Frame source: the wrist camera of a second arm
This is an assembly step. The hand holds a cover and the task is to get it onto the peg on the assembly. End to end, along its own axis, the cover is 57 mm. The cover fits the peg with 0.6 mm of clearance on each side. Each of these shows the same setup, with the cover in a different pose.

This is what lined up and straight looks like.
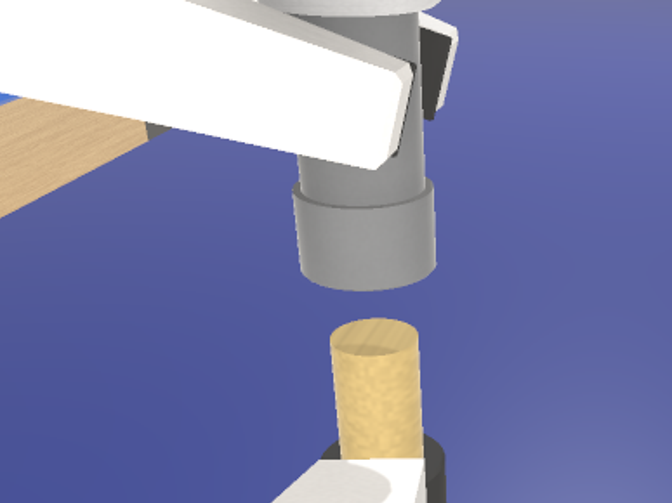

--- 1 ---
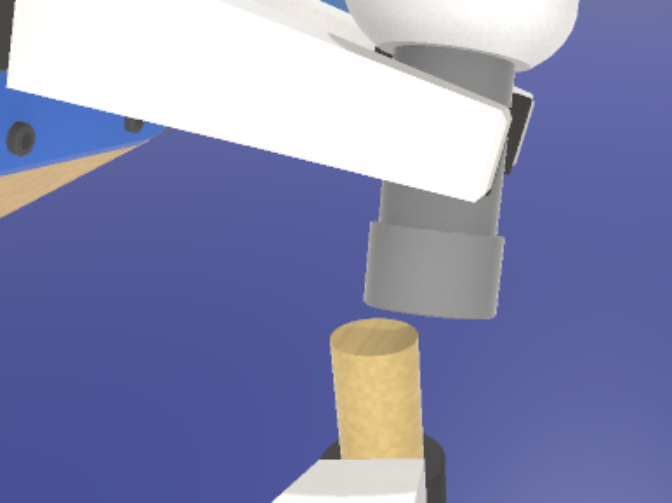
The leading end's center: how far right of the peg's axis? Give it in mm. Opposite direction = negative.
9

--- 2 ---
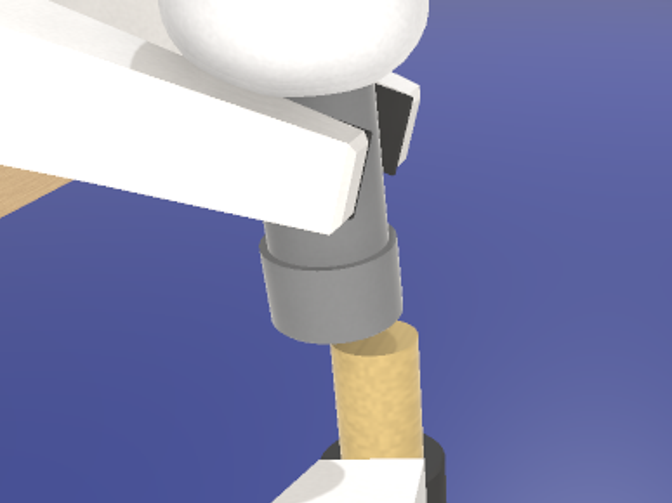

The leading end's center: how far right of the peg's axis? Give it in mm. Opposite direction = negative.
-5

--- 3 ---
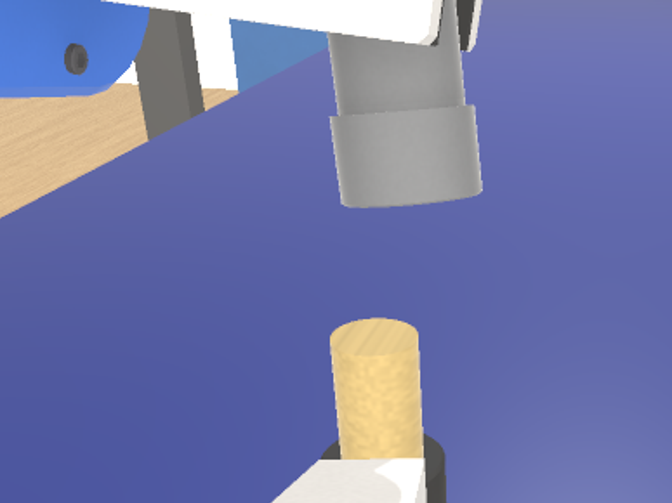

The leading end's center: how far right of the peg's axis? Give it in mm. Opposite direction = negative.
7

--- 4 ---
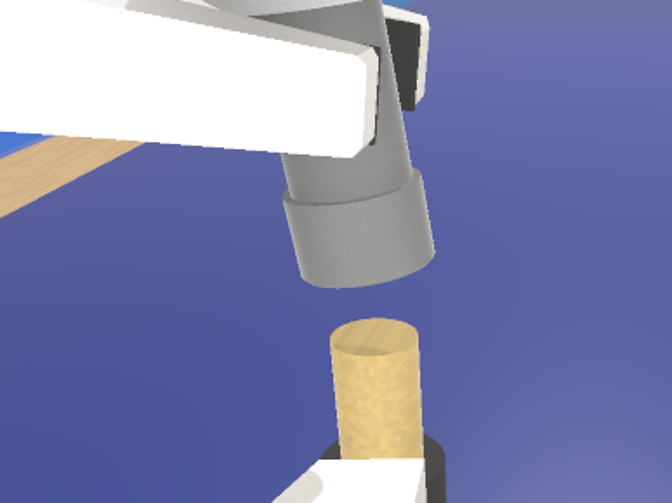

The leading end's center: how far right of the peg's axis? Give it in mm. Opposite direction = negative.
0
